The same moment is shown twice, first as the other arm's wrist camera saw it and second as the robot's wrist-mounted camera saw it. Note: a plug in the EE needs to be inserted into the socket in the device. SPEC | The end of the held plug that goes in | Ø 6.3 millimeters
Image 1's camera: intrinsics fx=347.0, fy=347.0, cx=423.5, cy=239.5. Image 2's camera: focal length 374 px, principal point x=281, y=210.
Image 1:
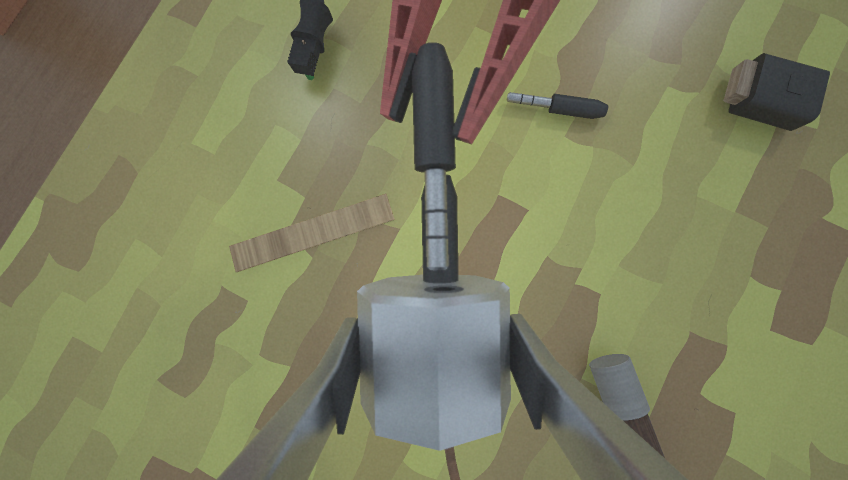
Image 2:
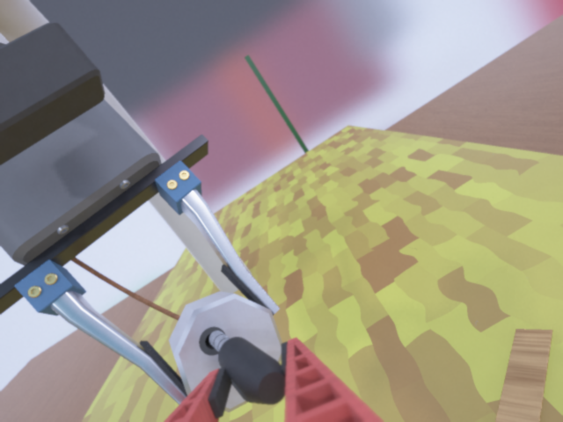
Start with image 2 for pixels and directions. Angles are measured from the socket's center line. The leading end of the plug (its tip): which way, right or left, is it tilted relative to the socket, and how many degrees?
Left, 3°
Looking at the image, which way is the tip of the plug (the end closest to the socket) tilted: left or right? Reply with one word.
left
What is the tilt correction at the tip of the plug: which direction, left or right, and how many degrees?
Right, 3°
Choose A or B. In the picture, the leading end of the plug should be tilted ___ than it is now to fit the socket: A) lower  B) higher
A
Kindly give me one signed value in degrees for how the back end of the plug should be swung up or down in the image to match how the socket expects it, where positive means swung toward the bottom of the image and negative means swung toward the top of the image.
-3°
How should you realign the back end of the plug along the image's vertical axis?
Tilt it up
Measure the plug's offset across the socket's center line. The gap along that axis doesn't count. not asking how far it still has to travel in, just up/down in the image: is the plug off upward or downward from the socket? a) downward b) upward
b
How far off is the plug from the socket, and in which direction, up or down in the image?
2.1 mm up
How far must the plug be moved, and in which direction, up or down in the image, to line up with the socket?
2.1 mm down
